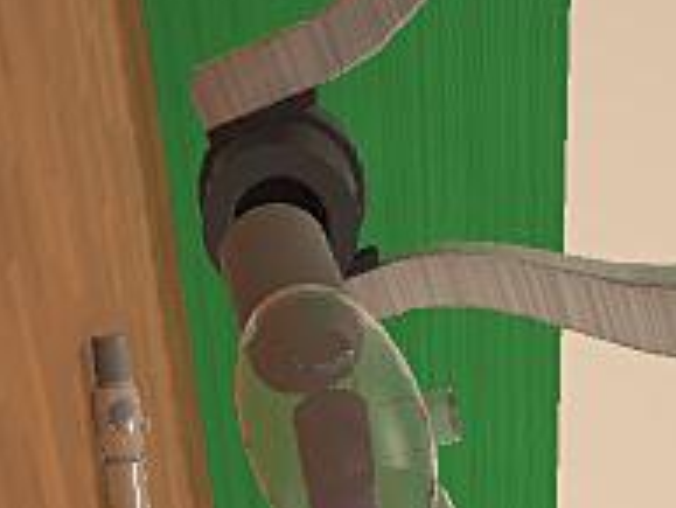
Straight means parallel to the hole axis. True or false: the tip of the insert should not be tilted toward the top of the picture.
True
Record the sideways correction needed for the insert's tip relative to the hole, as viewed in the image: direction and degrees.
Right, 12°
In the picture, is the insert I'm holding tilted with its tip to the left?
Yes
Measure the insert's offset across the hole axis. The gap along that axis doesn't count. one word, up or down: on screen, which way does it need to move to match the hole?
down
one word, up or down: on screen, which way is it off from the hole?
up
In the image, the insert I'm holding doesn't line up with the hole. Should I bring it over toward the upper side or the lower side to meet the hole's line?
lower
